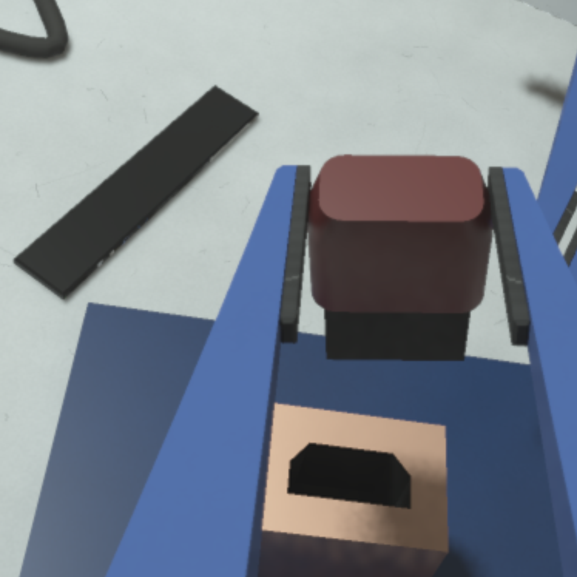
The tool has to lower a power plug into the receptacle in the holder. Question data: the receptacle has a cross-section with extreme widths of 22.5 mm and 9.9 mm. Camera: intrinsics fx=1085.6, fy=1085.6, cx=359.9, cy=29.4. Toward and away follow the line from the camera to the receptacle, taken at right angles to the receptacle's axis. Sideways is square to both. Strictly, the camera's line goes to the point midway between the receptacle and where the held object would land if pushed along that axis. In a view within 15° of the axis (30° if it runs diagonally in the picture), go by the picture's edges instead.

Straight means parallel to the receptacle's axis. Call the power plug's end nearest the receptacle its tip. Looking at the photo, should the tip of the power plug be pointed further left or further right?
It should be pointed further left.

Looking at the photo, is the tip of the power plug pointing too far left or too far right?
It's pointing too far right.

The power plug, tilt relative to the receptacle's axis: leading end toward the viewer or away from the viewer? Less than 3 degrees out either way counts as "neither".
away

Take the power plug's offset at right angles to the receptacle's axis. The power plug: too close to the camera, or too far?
Too far

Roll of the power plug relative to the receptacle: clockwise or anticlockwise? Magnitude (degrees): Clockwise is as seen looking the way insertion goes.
anticlockwise, 1 degree
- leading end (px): (394, 334)
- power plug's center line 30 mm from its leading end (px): (399, 227)
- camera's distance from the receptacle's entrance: 21.2 cm
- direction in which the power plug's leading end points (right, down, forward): [0.00, 0.71, 0.70]
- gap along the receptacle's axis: 35.4 mm
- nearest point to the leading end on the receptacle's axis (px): (394, 376)
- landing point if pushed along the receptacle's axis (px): (351, 434)
